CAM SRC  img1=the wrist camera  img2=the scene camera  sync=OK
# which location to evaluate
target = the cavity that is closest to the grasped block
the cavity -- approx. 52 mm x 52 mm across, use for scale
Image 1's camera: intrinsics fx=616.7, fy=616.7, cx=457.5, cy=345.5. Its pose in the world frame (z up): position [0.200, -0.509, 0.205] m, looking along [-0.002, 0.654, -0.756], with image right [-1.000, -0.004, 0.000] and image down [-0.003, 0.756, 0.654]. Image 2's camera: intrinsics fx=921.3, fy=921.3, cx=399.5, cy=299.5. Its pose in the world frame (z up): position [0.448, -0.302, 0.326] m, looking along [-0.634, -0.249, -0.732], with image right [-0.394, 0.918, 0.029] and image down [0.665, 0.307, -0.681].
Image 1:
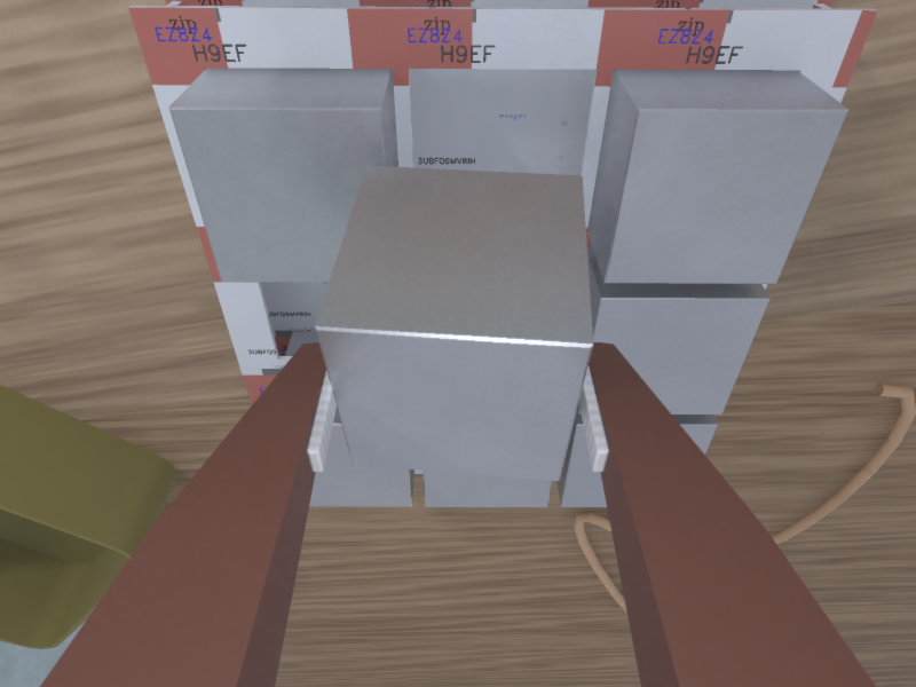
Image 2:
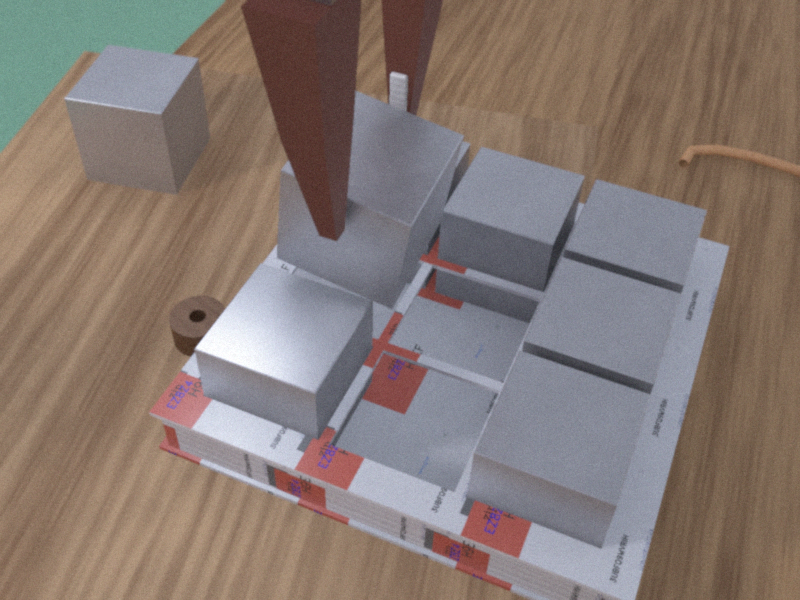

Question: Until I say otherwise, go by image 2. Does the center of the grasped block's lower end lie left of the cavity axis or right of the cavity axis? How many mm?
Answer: right, 5.3 mm
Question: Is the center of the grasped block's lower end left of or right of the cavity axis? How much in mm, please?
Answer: right, 5.3 mm
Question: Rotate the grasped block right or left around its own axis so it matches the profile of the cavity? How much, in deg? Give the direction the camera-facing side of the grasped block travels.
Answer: 0 degrees
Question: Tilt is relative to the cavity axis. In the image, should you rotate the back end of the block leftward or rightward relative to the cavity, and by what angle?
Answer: Leftward, 6°
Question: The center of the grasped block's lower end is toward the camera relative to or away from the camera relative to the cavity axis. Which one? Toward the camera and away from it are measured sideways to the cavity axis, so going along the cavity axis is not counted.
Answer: toward
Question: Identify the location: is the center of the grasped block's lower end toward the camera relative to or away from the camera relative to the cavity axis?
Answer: toward
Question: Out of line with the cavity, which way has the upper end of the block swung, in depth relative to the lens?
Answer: Toward the lens
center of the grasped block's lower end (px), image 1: [472, 251]
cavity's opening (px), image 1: [498, 158]
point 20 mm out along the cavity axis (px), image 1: [502, 189]
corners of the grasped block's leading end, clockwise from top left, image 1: [367, 164], [582, 174], [557, 321], [387, 311]
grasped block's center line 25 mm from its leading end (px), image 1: [464, 319]
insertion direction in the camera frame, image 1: [0.00, -0.65, 0.76]
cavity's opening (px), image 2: [349, 281]
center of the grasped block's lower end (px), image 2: [360, 240]
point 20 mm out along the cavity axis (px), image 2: [348, 249]
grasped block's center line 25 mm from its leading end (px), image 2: [367, 201]
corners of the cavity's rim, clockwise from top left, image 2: [323, 229], [424, 261], [378, 339], [270, 301]
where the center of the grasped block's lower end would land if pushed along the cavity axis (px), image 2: [361, 300]
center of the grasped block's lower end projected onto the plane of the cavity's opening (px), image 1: [470, 188]
